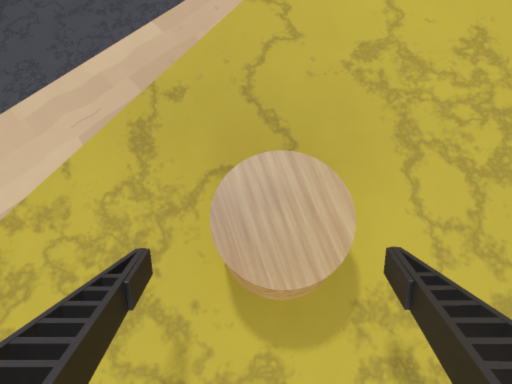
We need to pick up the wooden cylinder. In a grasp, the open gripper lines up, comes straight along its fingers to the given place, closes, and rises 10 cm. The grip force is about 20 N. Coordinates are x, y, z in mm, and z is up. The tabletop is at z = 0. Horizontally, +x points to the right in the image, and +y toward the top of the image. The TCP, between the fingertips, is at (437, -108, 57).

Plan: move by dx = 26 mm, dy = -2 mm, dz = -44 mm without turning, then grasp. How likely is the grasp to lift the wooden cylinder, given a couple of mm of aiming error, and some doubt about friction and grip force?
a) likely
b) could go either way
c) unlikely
c

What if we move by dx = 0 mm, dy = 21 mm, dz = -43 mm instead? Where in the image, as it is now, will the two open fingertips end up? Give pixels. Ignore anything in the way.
(180, 237) and (354, 236)
